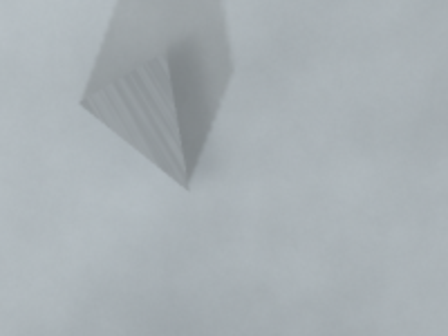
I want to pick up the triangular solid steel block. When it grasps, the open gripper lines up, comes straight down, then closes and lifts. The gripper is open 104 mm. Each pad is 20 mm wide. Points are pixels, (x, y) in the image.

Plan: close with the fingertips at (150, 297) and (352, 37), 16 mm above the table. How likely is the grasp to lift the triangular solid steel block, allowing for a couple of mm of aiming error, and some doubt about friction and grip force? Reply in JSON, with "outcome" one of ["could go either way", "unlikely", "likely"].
{"outcome": "could go either way"}
